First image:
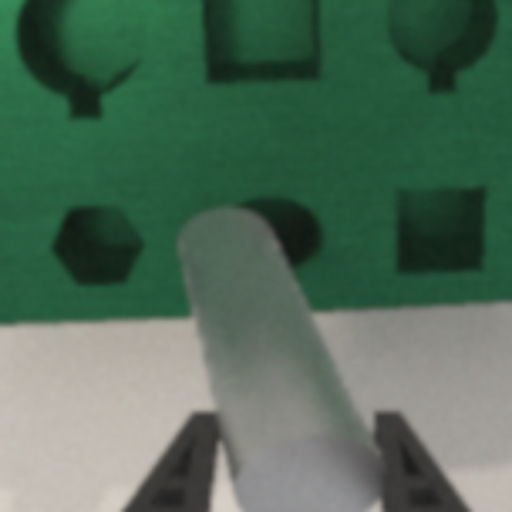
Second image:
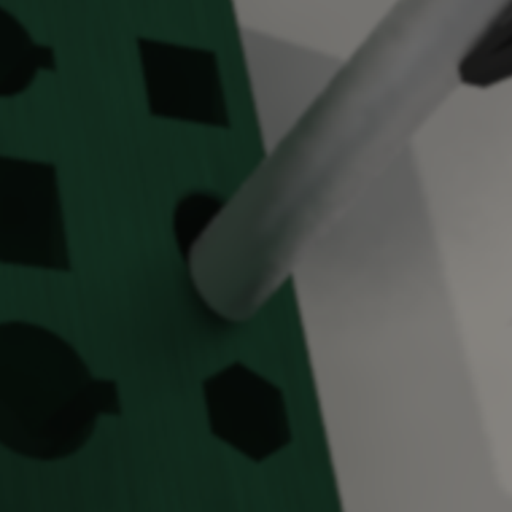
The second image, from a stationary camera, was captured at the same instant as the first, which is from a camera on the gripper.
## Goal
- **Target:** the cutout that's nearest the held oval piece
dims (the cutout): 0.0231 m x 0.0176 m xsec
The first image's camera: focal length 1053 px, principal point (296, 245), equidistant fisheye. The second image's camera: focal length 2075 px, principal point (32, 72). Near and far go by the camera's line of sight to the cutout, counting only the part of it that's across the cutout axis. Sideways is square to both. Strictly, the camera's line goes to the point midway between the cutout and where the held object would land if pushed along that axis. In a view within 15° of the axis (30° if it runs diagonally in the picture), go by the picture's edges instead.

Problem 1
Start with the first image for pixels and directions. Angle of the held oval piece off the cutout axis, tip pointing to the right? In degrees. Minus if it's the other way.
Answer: -7
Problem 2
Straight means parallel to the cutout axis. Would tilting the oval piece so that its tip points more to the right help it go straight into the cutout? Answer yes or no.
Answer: yes
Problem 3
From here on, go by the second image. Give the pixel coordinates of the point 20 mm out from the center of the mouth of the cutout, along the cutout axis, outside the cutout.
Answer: (264, 191)
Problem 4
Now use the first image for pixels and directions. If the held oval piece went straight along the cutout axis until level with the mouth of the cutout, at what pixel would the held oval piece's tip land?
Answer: (225, 239)
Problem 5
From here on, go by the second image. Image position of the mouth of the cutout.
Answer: (213, 238)
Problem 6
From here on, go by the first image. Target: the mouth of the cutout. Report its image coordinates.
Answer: (269, 238)
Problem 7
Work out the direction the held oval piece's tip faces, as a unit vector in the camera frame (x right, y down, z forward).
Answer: [-0.17, -0.32, 0.93]
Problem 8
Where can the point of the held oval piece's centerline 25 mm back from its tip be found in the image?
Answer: (239, 281)
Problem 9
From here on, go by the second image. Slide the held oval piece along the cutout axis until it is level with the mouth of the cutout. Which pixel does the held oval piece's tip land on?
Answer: (220, 281)
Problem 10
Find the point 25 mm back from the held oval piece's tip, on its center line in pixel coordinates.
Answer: (286, 205)
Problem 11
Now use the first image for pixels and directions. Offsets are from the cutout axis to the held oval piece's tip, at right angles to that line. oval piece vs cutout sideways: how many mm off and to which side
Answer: 10 mm, left
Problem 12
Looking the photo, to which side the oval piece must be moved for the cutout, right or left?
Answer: Right
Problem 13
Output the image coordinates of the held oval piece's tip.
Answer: (225, 241)
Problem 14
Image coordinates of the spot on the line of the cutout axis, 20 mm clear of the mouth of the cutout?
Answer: (272, 270)
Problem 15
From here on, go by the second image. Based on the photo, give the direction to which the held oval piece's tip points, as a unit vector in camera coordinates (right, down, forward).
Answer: [-0.43, 0.63, 0.64]
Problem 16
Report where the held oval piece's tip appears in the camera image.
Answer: (224, 277)
